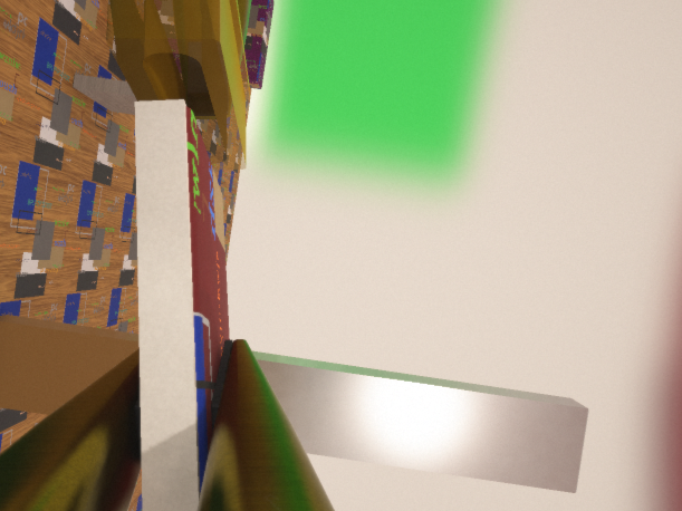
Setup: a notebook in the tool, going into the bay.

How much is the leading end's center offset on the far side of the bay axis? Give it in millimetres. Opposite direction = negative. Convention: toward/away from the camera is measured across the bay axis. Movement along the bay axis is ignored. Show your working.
Leading end at (186, 160), bay at (191, 119)
Gap along the axis ≈ 15.3 mm
Pushed straight in, it lands at (187, 104)
Its miss has a component of 14.6 px closer to the camera
Scale that way ≈ 1.75 px/mm
Offset = 14.6 / 1.75 = 8.3 mm
So: -8.3
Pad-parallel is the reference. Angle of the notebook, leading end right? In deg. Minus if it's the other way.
-4
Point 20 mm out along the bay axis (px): (191, 189)
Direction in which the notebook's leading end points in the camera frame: [-0.09, -0.98, 0.20]
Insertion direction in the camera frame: [-0.04, -0.98, 0.21]
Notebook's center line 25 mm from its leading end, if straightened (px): (185, 257)
